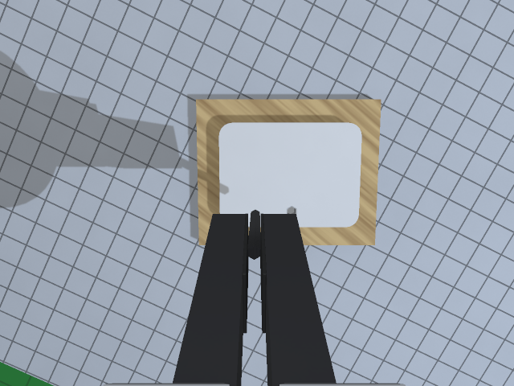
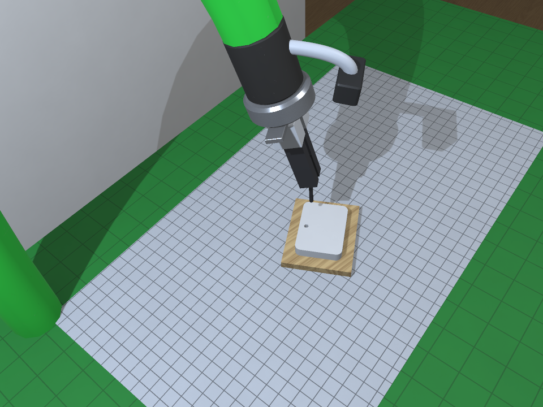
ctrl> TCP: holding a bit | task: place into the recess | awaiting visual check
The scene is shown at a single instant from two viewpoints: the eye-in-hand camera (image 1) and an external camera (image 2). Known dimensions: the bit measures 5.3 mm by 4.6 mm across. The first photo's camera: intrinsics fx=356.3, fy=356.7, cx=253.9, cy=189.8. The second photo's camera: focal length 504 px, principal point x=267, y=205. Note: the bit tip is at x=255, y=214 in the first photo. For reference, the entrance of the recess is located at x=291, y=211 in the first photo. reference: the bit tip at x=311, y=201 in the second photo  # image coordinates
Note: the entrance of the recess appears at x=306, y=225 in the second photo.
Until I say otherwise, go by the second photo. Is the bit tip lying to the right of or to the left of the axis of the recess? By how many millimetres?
Right, 6.5 mm
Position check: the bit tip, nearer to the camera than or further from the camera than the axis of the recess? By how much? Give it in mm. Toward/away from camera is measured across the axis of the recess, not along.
Further, 20.4 mm
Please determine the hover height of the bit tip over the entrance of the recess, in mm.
25.8 mm
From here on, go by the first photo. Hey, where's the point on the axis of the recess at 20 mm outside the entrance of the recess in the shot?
x=295, y=218
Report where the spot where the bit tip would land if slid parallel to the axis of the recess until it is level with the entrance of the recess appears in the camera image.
x=255, y=205
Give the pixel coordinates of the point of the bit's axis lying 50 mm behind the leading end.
x=254, y=244
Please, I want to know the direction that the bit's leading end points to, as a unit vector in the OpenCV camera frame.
[0.01, -0.16, 0.99]
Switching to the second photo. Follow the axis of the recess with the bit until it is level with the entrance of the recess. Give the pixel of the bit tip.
x=311, y=213
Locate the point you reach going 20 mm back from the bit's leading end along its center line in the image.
x=311, y=191
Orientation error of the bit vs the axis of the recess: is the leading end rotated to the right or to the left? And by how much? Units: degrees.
Right, 2 degrees
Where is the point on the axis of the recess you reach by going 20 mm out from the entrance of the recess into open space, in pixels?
x=306, y=216
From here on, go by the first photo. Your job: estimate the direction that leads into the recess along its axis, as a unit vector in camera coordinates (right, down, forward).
[0.00, -0.12, 0.99]
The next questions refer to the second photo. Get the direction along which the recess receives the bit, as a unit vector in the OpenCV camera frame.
[0.06, 0.64, 0.76]
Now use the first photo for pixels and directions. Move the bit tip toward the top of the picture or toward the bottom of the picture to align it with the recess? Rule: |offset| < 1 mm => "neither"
Down
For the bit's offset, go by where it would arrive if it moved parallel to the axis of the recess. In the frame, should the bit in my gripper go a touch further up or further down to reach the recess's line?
down
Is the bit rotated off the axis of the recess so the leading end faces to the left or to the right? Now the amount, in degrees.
Right, 1 degree
